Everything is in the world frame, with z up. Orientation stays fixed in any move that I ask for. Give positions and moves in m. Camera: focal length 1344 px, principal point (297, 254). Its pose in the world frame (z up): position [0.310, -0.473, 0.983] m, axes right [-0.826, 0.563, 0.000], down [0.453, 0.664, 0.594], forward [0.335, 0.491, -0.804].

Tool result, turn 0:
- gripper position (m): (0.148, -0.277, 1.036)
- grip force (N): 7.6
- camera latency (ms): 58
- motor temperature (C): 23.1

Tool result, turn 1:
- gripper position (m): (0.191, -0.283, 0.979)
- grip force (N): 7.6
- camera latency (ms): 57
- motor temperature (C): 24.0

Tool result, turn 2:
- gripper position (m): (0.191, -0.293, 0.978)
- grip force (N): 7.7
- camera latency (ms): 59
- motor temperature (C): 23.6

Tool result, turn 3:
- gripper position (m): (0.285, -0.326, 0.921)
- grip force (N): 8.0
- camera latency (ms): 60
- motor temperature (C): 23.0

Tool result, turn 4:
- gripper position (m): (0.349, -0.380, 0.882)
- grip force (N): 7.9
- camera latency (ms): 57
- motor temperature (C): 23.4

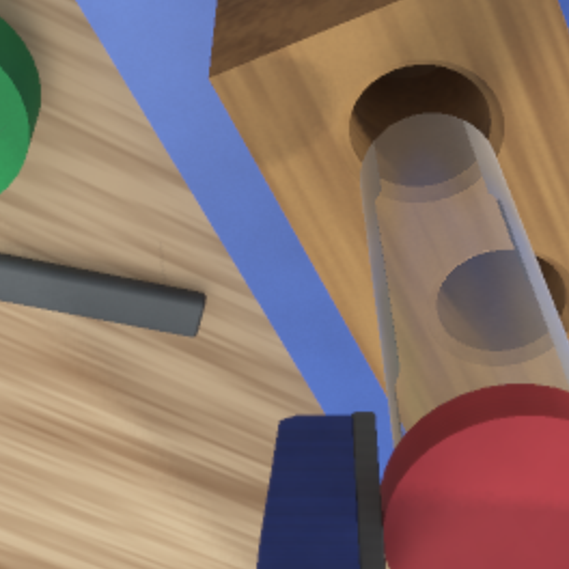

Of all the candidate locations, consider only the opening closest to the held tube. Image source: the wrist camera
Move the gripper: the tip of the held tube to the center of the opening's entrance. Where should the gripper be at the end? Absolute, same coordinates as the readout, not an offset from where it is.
(0.350, -0.378, 0.865)
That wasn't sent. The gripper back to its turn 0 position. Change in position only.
(-0.201, 0.103, 0.154)
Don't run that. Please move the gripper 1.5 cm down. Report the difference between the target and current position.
(0.000, 0.000, -0.015)
